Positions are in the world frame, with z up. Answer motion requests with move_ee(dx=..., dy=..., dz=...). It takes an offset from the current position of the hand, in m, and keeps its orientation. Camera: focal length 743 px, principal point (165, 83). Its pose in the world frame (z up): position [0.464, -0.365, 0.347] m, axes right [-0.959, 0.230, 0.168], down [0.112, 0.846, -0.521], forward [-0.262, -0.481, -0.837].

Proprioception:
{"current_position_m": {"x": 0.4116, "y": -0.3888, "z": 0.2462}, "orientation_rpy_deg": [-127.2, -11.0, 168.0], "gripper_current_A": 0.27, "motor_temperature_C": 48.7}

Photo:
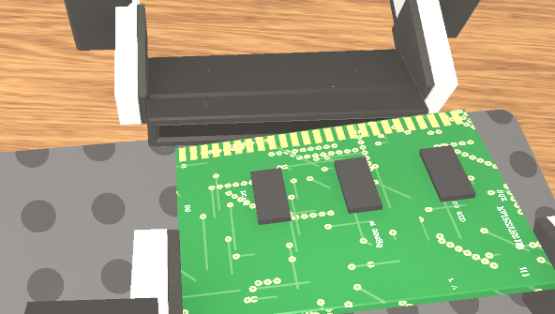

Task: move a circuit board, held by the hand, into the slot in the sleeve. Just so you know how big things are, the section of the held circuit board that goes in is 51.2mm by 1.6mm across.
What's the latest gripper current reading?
0.27 A
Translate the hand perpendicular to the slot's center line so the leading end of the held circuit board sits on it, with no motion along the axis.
move_ee(dx=0.0011, dy=0.0046, dz=-0.0115)
